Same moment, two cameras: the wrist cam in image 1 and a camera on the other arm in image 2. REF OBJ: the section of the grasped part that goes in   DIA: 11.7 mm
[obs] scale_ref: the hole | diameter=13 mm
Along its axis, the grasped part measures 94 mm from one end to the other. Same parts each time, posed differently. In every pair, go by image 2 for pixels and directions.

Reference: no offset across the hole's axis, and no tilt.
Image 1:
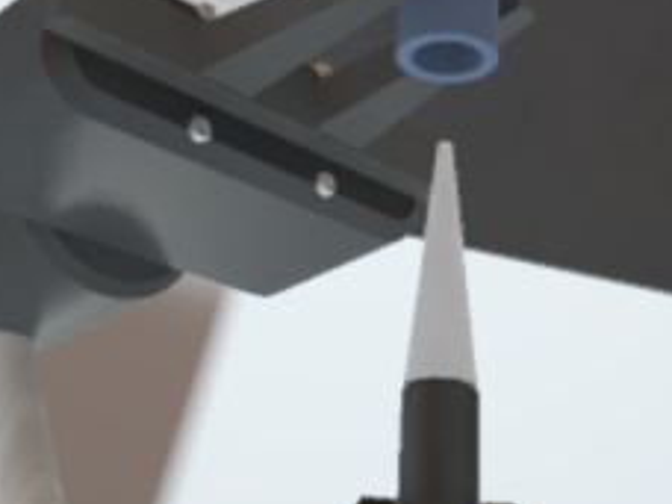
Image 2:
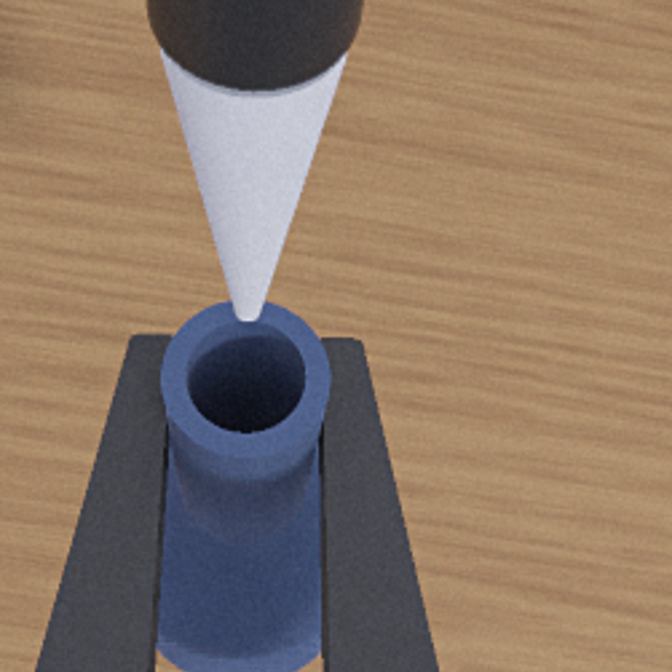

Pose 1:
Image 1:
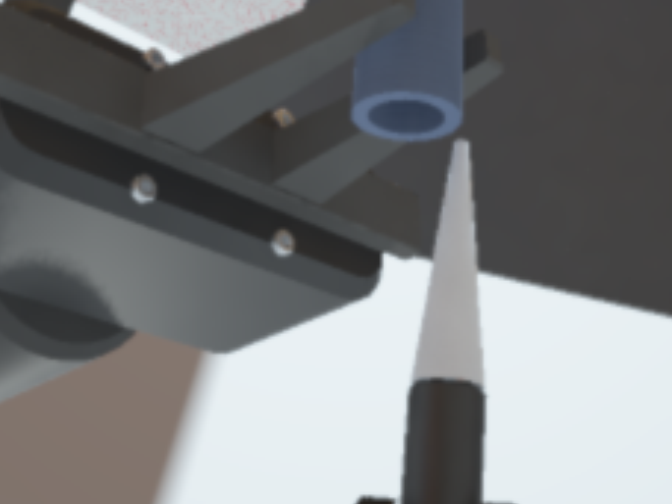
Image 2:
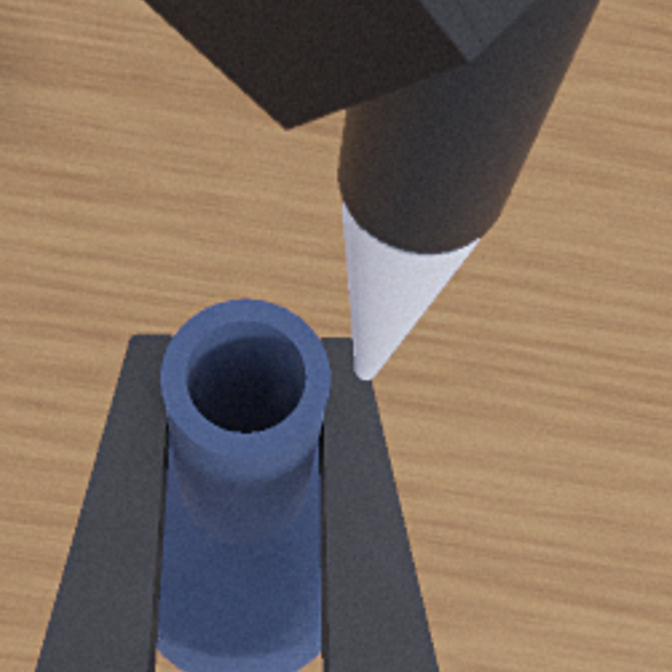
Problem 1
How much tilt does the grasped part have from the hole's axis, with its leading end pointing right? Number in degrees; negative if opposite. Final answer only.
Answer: 1
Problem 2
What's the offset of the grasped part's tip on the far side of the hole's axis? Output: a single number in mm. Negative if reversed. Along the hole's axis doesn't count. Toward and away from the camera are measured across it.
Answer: 2.9
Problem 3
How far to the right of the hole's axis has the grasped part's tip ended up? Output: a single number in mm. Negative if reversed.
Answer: 12.7
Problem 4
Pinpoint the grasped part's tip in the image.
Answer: x=365, y=369
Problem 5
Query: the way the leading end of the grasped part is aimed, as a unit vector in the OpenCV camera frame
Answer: [-0.02, 0.40, 0.92]

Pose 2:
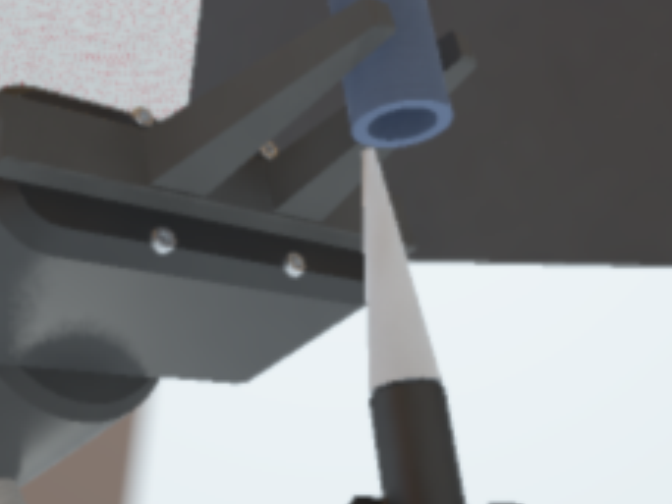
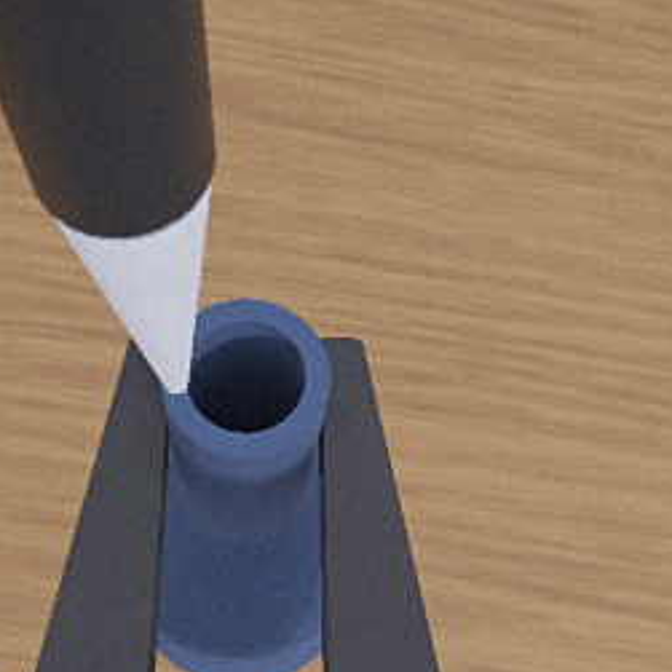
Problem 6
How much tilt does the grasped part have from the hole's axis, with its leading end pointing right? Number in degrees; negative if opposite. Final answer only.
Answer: 2
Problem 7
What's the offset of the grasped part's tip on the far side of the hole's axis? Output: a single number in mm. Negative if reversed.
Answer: -2.5
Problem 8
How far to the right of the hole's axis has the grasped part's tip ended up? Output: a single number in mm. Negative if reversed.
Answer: -7.3
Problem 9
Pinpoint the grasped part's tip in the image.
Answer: x=176, y=383
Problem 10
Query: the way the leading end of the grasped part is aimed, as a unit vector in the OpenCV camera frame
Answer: [-0.01, 0.44, 0.90]

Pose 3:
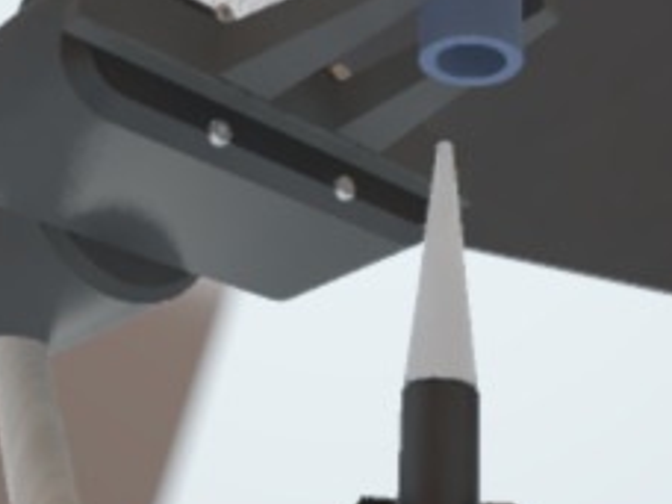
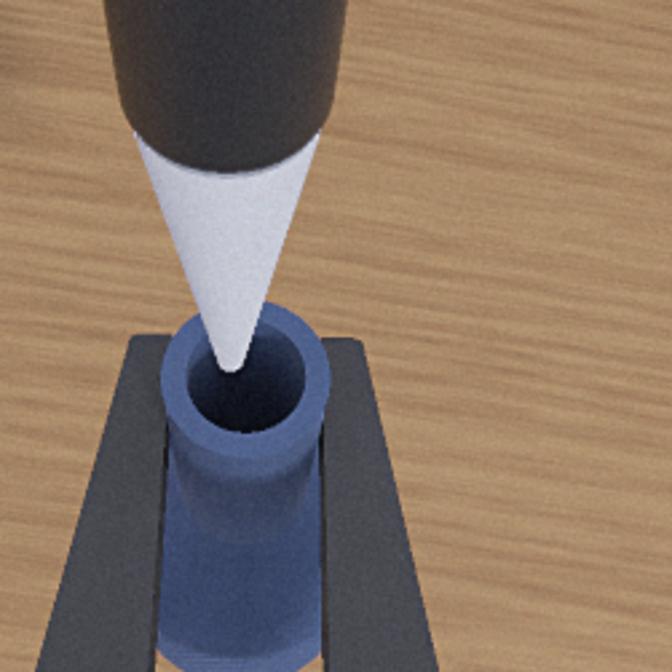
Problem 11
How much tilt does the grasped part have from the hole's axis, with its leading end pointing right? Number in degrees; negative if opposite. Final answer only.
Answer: 0
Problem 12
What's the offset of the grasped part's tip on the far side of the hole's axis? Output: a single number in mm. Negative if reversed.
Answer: -4.3
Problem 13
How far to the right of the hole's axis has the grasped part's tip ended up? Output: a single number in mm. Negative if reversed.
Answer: -1.5
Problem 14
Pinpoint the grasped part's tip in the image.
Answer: x=230, y=359
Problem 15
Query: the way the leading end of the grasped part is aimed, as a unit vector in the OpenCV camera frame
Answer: [-0.04, 0.44, 0.90]

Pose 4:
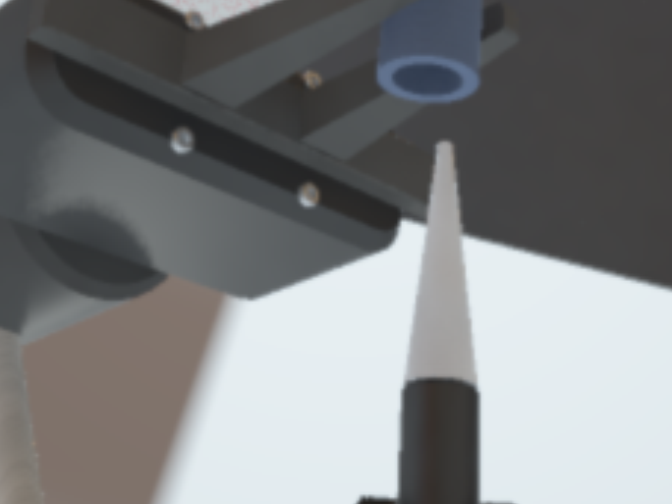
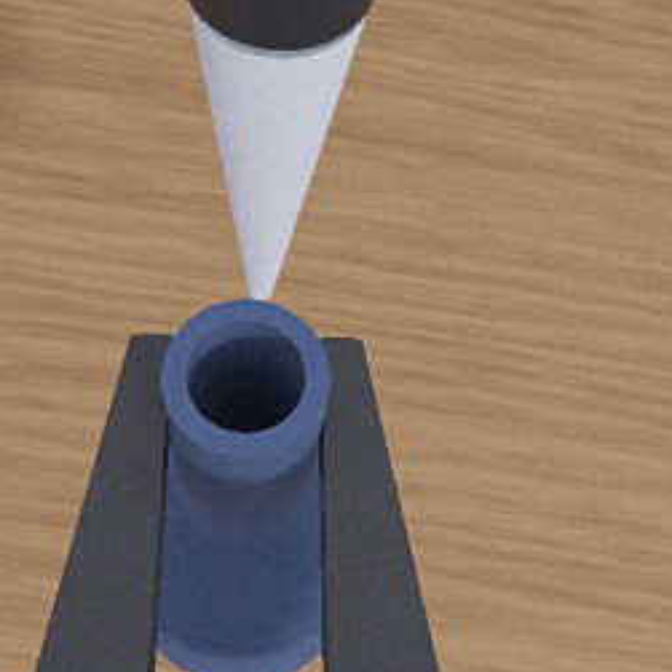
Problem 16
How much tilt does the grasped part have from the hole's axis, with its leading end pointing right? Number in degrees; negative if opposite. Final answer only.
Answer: 0
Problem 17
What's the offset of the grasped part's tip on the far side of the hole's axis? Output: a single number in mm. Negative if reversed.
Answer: 4.0
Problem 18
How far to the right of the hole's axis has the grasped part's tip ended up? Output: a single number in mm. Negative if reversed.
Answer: 1.2
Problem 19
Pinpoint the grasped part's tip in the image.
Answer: x=260, y=289
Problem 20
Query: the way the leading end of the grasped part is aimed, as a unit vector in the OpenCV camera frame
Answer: [-0.05, 0.47, 0.88]

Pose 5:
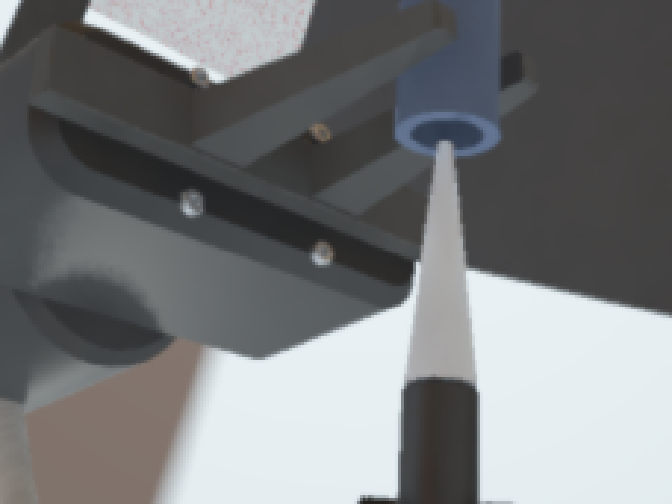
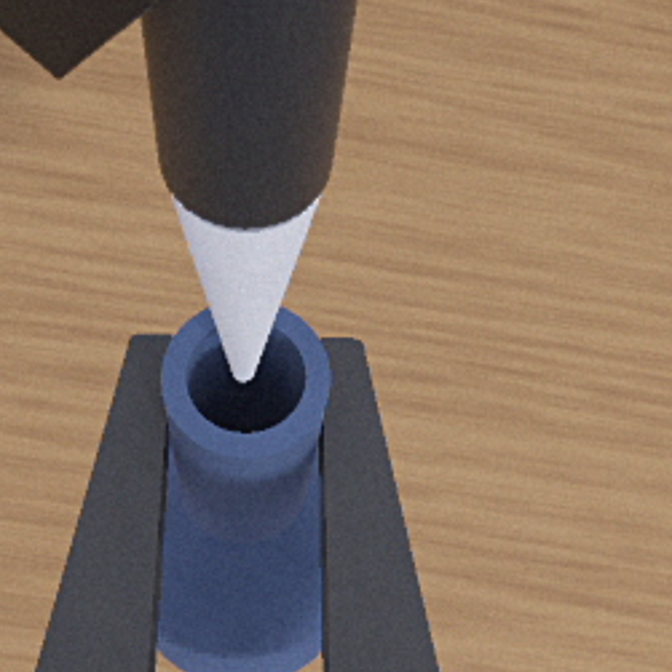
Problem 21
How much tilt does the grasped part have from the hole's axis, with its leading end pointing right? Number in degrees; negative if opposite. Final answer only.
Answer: 0
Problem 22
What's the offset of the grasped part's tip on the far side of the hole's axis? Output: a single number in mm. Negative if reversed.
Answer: -0.2
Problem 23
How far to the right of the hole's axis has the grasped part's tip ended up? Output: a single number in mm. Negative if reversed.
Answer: -0.3
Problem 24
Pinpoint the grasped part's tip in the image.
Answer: x=243, y=371
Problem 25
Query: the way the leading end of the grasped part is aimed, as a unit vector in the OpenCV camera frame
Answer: [-0.04, 0.44, 0.90]
